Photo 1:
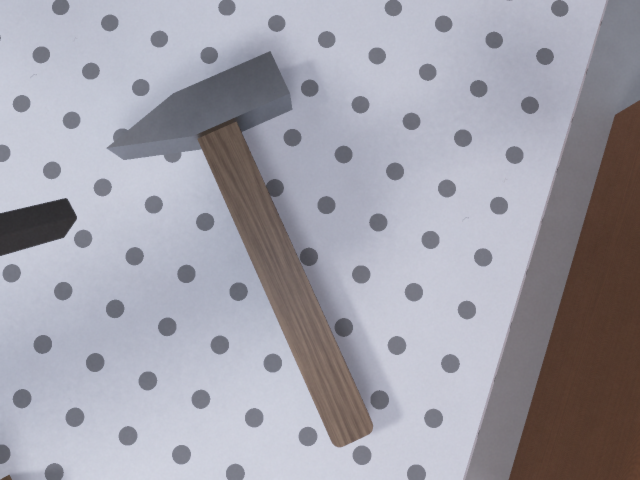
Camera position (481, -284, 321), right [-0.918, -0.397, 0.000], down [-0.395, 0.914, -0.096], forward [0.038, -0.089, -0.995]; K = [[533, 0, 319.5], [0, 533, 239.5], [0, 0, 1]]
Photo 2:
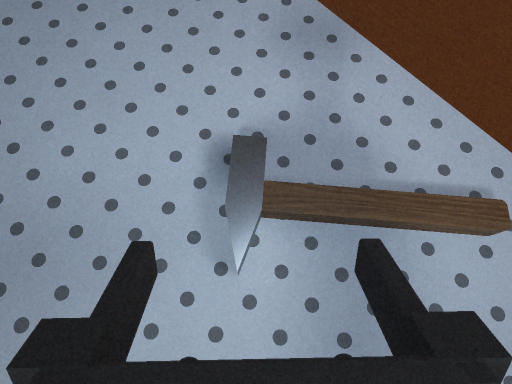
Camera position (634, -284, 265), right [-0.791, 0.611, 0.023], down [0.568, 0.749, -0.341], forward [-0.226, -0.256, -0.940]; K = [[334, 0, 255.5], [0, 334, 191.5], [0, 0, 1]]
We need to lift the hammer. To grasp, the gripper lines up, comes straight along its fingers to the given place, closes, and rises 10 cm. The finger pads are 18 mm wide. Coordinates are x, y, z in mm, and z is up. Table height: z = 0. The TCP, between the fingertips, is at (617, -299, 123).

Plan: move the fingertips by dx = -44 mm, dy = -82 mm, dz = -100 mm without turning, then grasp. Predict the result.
It's held firmly, and lifts cleanly.
